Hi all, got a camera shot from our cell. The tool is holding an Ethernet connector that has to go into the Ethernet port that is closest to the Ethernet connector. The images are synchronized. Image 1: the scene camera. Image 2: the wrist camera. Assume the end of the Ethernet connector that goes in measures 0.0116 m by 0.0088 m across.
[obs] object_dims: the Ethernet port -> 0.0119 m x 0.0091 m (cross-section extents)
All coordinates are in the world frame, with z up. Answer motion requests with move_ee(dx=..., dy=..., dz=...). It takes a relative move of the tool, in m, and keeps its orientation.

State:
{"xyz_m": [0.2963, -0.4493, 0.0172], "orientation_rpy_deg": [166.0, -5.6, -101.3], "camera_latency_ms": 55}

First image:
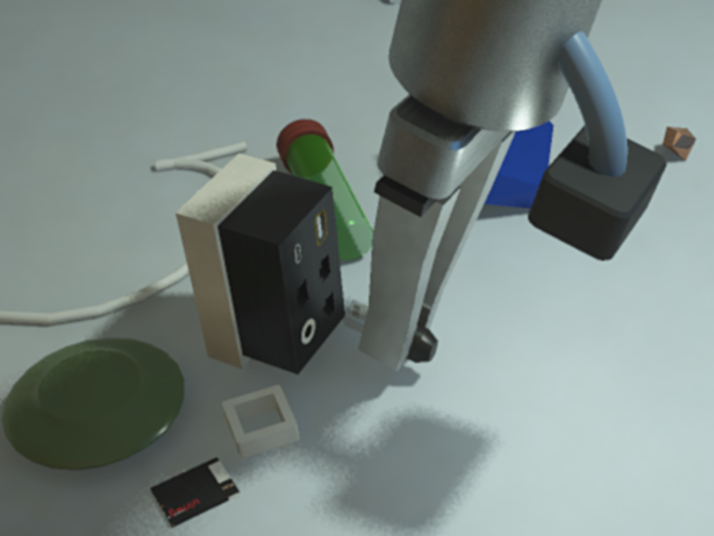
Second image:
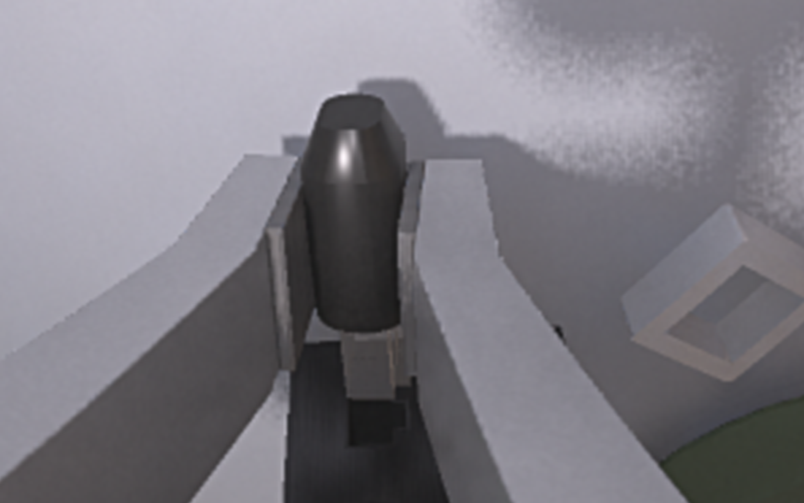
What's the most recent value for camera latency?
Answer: 55 ms

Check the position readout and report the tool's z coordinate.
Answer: 0.0172
